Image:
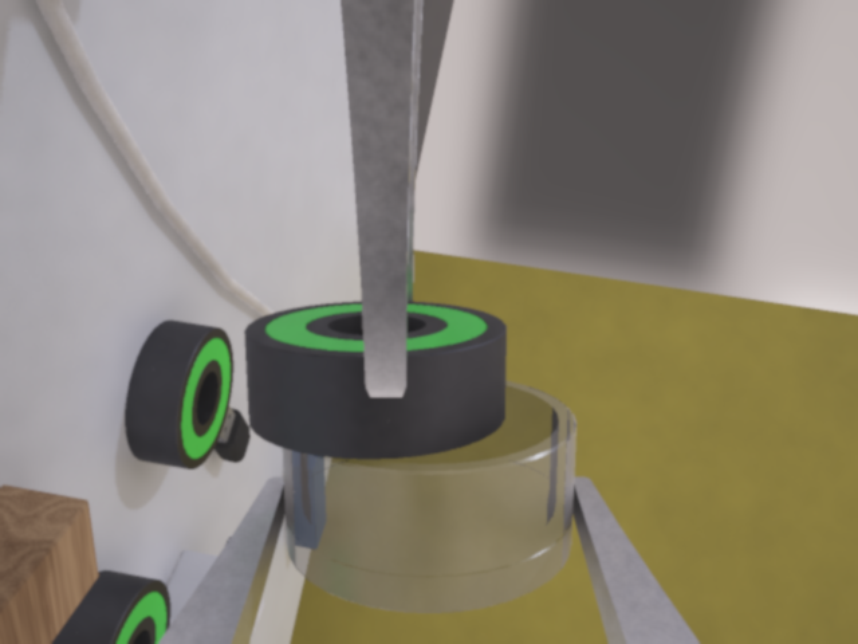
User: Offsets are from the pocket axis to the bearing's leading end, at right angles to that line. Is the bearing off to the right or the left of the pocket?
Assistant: It's off to the left.
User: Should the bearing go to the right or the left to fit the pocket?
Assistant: It should go to the right.
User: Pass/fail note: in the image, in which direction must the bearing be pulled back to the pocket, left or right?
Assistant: Right
